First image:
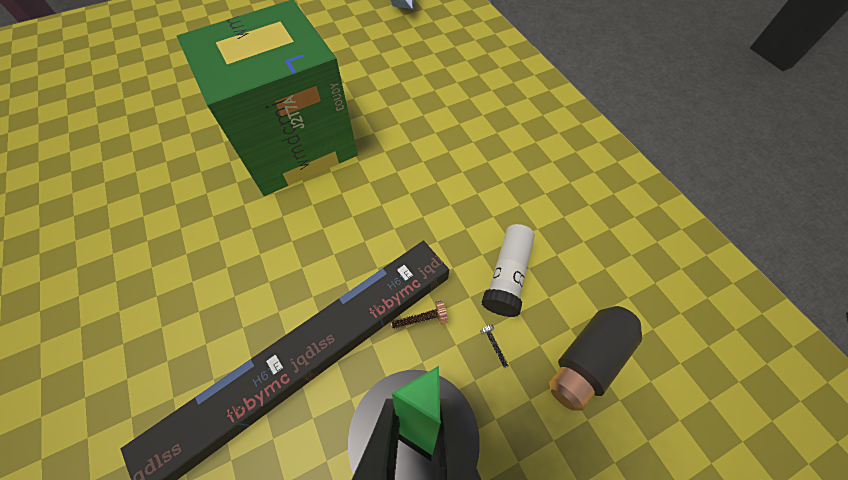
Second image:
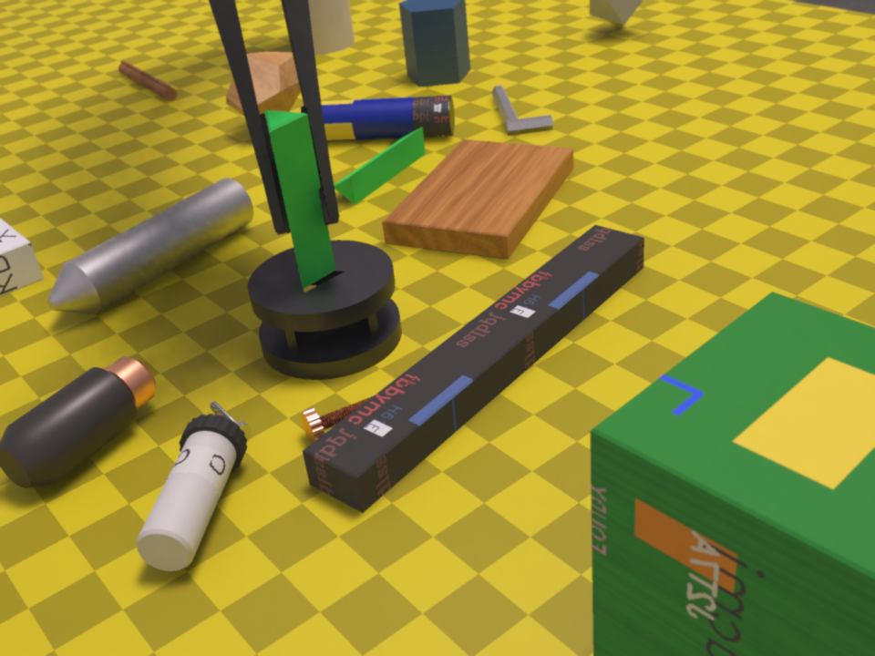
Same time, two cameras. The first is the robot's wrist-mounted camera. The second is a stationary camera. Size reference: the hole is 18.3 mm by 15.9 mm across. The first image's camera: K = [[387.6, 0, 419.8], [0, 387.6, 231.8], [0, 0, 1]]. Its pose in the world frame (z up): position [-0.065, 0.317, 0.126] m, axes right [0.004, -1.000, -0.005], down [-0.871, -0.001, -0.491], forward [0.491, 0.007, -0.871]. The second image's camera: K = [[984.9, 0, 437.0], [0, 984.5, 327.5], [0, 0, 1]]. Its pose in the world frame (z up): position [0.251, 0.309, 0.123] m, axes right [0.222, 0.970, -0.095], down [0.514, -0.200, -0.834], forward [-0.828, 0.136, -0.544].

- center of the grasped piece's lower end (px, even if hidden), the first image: (421, 434)
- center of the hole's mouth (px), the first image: (418, 435)
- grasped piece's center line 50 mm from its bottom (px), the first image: (422, 404)
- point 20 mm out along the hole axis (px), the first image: (417, 433)
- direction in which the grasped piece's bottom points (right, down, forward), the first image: [-0.01, 0.59, 0.80]
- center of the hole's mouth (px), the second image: (316, 277)
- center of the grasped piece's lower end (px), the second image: (312, 275)
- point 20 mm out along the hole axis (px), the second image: (306, 227)
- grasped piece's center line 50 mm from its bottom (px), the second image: (287, 153)
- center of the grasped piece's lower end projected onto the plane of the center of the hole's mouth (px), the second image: (312, 278)
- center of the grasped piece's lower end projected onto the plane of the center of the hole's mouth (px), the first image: (421, 434)

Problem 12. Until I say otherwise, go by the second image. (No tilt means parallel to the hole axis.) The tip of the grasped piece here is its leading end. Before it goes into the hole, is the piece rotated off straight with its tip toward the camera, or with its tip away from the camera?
It's rotated with its tip away from the camera.

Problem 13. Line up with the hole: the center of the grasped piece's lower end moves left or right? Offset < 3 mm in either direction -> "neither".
neither

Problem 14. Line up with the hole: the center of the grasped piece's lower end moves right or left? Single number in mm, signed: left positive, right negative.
-1.2

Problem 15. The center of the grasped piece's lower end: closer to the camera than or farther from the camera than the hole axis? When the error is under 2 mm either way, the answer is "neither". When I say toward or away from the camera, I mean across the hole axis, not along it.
neither

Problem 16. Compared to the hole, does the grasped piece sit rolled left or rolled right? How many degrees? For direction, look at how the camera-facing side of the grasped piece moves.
0°

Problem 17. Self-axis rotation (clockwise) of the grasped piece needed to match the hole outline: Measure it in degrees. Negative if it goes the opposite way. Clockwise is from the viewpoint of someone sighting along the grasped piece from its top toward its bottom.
0
